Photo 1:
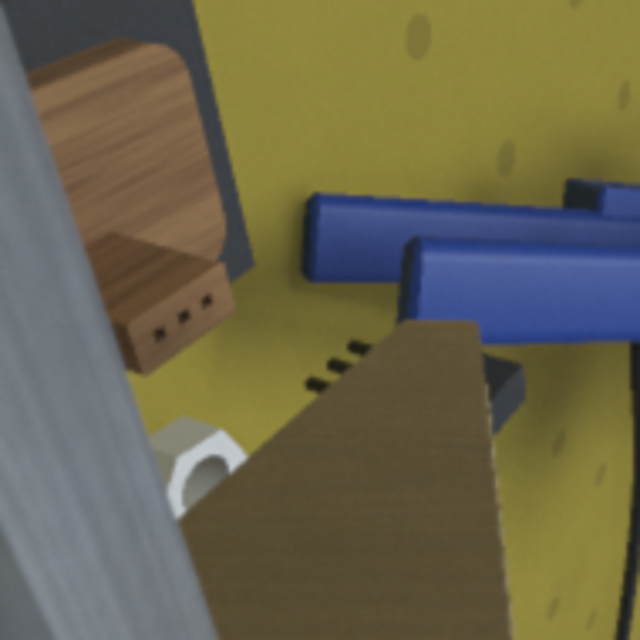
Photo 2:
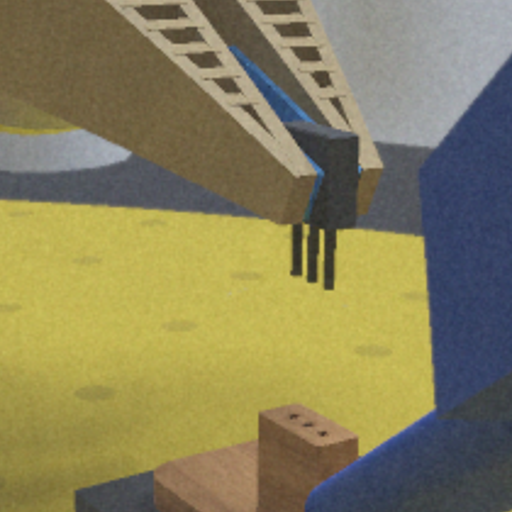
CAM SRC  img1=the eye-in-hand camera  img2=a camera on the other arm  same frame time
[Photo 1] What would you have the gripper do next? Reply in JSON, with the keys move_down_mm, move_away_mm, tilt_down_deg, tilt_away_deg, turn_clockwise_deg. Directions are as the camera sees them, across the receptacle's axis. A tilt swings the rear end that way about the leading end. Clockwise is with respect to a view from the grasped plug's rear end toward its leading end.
{"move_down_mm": -0.1, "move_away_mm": 0.0, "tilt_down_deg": 0, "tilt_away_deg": 0, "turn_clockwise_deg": 0}
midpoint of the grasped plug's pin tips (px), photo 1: (329, 363)
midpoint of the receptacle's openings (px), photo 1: (184, 318)
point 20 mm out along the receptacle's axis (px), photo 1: (331, 363)
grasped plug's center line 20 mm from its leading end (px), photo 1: (495, 414)
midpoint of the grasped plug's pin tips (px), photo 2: (312, 282)
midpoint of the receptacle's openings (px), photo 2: (307, 423)
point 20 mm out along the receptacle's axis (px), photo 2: (312, 281)
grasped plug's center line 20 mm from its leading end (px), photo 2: (316, 130)
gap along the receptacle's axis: 19.9 mm
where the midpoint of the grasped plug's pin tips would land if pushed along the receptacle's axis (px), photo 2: (307, 423)
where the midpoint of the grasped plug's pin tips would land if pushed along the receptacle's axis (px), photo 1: (184, 318)
